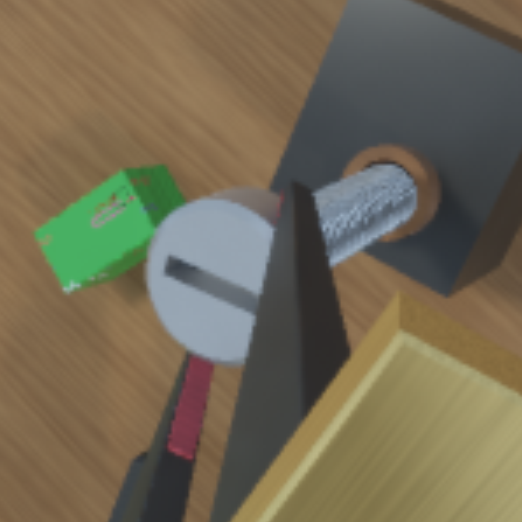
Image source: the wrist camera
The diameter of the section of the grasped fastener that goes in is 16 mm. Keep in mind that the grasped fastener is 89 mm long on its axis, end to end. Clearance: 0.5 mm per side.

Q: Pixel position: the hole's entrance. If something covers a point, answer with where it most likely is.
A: (384, 193)
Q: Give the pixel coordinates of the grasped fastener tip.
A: (388, 195)
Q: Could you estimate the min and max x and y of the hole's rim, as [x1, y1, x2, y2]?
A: [352, 159, 416, 227]
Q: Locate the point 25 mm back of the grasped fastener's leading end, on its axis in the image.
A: (350, 215)
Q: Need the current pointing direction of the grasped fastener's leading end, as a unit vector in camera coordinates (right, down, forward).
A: [0.40, -0.26, 0.88]
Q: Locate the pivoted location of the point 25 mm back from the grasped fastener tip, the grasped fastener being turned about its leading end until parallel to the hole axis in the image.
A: (351, 205)
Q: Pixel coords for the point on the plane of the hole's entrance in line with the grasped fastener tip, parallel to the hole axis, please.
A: (398, 192)
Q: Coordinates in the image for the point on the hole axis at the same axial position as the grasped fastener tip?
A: (373, 196)
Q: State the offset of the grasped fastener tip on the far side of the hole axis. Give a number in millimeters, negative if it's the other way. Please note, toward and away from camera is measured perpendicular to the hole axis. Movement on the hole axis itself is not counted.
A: -3.7
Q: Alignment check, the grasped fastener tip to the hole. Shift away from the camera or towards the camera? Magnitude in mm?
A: 3.7 mm away
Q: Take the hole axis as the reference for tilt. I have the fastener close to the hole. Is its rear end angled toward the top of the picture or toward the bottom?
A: Bottom
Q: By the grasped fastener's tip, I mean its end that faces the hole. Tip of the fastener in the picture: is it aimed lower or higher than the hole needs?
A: higher
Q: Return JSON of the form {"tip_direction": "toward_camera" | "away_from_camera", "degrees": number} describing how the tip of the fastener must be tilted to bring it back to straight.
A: {"tip_direction": "away_from_camera", "degrees": 2}
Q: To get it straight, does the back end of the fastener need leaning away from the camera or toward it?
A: Toward the camera
